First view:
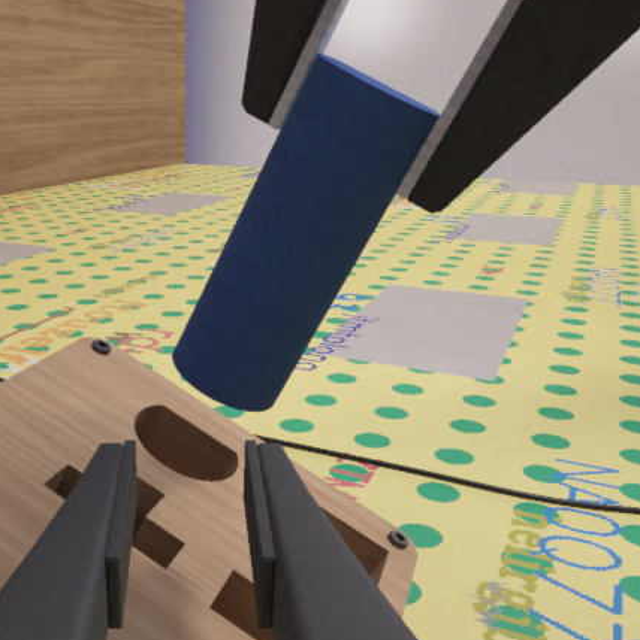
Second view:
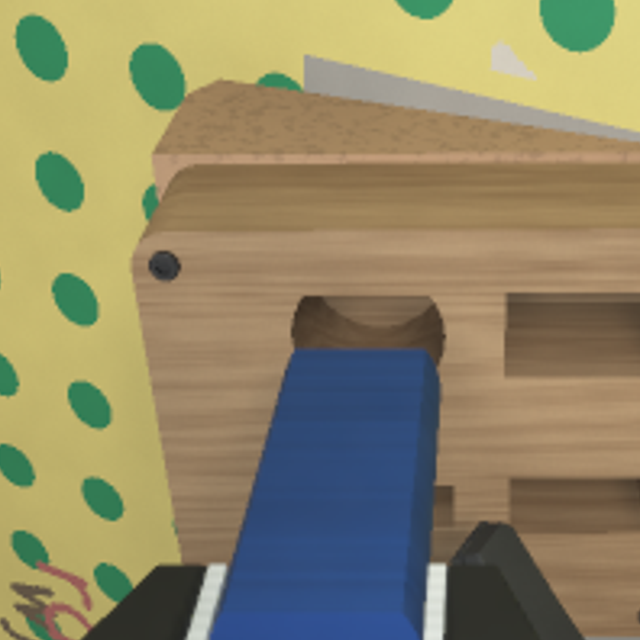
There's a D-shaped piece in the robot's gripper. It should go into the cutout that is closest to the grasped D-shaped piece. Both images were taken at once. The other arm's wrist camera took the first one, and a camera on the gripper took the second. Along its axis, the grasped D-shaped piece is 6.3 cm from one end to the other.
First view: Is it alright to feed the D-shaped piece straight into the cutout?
Yes. It's lined up and straight, so slide it straight in.
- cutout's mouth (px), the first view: [187, 441]
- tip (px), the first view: [224, 376]
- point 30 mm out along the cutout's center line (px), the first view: [247, 330]
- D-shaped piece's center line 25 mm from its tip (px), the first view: [278, 273]
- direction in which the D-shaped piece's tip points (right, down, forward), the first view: [-0.40, 0.79, 0.46]
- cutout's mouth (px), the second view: [368, 337]
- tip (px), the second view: [362, 389]
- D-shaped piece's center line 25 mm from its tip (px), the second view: [347, 477]
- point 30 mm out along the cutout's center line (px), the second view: [355, 432]
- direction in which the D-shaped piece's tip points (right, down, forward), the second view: [0.00, -0.56, 0.83]
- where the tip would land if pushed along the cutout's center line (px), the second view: [369, 334]
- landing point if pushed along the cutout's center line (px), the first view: [188, 441]
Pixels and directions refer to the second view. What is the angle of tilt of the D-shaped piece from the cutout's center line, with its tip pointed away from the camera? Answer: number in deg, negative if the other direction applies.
1
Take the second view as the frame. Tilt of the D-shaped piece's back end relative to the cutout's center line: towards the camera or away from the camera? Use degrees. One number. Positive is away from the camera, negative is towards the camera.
-1
